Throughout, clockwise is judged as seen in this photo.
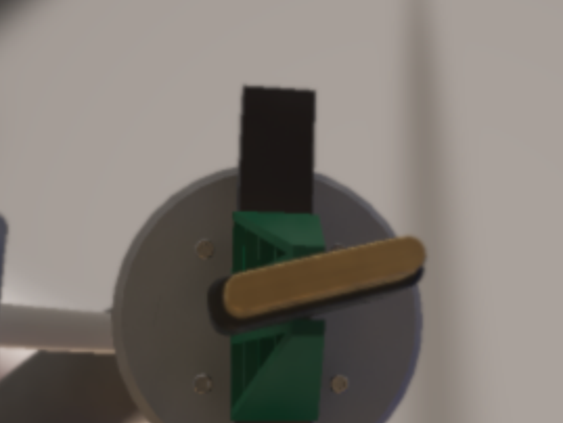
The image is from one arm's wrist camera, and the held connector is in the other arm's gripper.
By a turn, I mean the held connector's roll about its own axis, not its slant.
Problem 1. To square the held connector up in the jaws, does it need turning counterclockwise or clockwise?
Clockwise
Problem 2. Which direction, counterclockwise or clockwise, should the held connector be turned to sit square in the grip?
Clockwise
